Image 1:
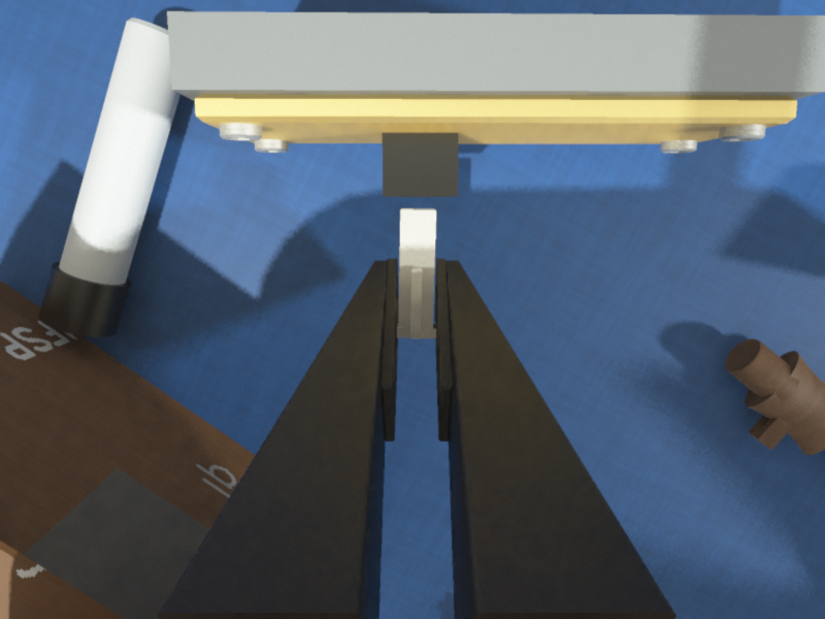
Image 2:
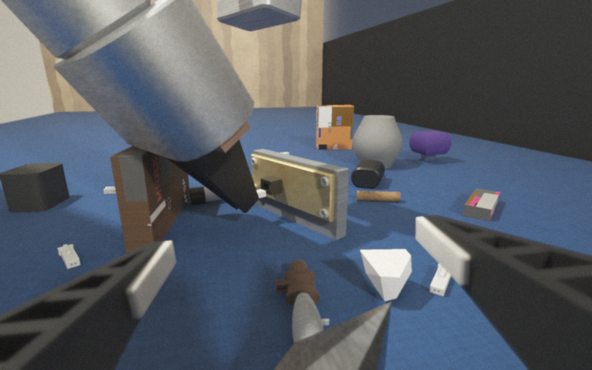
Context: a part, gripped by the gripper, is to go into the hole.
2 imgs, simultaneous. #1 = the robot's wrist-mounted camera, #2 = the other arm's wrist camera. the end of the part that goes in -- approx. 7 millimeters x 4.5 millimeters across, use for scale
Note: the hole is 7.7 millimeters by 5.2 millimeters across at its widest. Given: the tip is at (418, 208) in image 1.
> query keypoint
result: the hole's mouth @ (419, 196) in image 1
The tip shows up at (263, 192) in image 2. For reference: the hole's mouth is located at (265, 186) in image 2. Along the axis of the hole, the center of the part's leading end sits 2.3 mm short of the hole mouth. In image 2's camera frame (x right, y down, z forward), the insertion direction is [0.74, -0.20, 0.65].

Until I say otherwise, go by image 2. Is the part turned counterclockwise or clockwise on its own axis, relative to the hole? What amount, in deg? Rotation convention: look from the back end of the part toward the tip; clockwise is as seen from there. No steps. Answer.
Counterclockwise, 1°

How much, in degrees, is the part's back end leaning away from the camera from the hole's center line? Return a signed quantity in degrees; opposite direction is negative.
1

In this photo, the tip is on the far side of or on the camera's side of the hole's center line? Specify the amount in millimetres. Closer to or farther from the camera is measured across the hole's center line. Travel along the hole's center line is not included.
Far side, 1.8 mm
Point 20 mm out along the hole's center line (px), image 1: (419, 299)
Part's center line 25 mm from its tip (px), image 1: (415, 331)
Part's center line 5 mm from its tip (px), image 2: (258, 193)
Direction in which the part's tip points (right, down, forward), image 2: [0.75, -0.19, 0.63]
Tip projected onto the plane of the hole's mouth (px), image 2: (265, 192)
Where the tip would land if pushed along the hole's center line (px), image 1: (418, 197)

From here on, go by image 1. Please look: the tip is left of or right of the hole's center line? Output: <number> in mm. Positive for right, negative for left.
-0.2

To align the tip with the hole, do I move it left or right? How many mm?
Right, 0.2 mm
